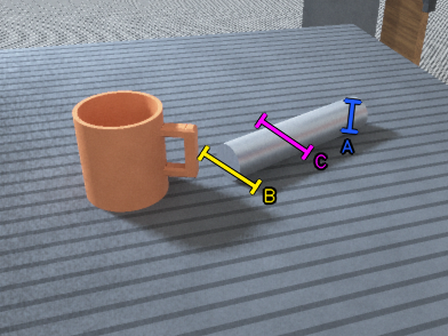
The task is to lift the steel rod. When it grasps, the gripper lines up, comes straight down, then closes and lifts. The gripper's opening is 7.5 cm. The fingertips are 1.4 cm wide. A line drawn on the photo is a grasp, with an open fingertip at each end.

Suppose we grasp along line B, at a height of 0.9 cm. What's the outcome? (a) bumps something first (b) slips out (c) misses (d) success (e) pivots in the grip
e
